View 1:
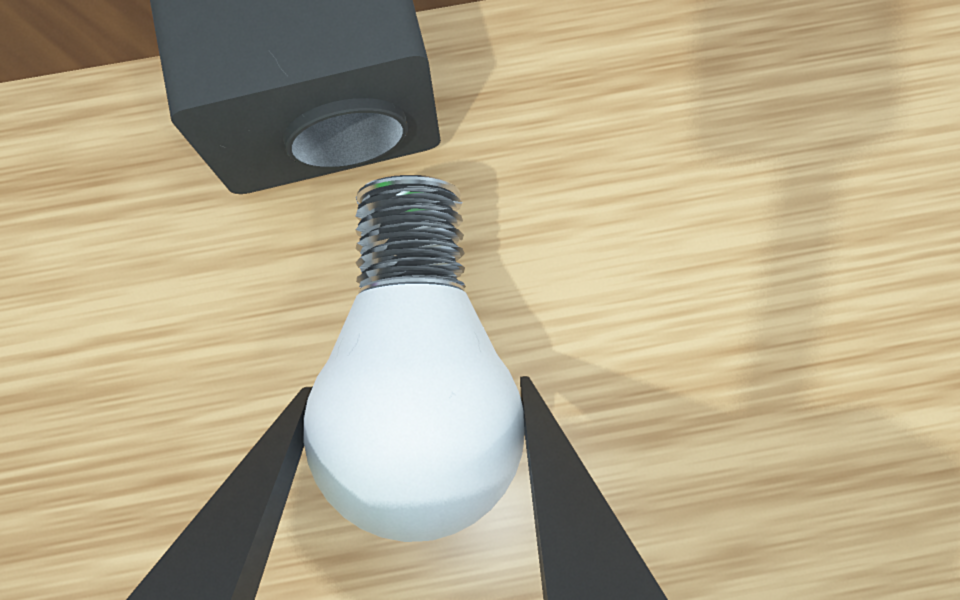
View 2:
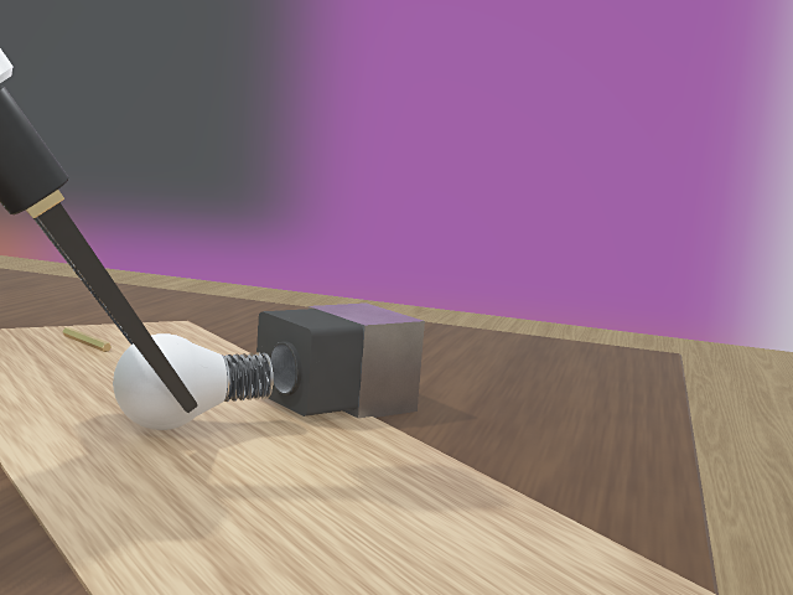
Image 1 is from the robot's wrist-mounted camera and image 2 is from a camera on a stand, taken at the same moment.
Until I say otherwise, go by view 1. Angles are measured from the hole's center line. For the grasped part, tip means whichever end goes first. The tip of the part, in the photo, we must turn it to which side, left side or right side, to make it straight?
left
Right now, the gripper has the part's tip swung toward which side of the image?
Right
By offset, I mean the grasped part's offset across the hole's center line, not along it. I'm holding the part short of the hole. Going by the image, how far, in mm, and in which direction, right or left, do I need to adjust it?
11.4 mm, left
